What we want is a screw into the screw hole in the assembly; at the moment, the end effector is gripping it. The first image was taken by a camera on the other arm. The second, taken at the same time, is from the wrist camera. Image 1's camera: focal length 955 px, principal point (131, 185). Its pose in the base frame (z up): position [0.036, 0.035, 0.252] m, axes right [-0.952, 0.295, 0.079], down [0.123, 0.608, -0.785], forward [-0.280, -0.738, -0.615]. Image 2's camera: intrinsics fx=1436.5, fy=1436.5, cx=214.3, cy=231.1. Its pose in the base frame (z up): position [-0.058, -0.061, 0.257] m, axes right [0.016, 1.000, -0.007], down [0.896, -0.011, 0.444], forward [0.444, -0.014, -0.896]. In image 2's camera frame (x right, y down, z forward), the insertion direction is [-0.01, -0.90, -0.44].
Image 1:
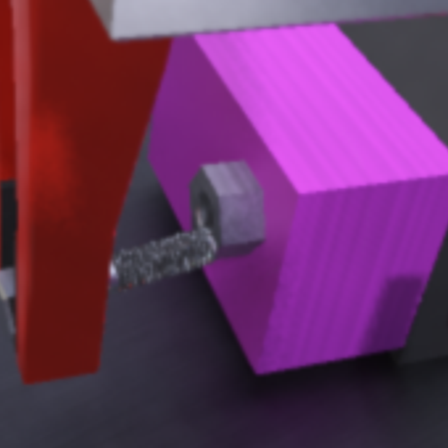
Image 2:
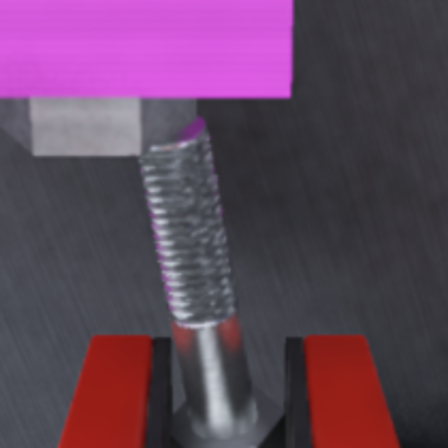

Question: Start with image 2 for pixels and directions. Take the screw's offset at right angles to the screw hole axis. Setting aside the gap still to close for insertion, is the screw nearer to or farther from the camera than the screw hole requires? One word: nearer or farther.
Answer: farther

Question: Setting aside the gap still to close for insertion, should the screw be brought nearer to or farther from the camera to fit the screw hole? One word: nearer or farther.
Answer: nearer

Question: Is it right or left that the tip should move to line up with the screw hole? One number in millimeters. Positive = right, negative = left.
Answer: -6

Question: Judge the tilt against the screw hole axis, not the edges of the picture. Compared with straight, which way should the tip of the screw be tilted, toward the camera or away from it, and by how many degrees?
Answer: Away from the camera, 3°

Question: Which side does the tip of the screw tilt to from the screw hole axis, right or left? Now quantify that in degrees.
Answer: left, 9 degrees

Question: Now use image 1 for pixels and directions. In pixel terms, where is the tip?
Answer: (207, 244)

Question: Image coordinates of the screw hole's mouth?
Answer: (204, 213)

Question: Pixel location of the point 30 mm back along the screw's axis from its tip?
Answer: (26, 300)

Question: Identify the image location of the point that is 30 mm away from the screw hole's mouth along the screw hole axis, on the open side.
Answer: (19, 238)

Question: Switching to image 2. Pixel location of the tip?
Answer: (170, 128)

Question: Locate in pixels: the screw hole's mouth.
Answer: (95, 120)

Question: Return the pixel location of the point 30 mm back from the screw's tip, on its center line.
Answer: (227, 435)

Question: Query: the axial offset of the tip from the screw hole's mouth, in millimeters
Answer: 1 mm

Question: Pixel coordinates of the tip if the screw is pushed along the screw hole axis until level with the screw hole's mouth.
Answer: (169, 112)

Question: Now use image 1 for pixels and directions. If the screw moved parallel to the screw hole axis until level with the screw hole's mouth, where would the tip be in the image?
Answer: (215, 243)

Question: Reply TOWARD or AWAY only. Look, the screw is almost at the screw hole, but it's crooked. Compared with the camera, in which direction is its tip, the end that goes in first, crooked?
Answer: AWAY

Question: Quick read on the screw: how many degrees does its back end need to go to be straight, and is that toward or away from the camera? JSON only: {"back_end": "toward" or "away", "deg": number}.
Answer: {"back_end": "away", "deg": 4}

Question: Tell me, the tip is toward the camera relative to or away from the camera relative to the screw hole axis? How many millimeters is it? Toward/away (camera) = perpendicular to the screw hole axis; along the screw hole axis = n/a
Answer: toward, 3 mm

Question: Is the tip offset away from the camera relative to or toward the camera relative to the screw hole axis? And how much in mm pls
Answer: toward, 3 mm
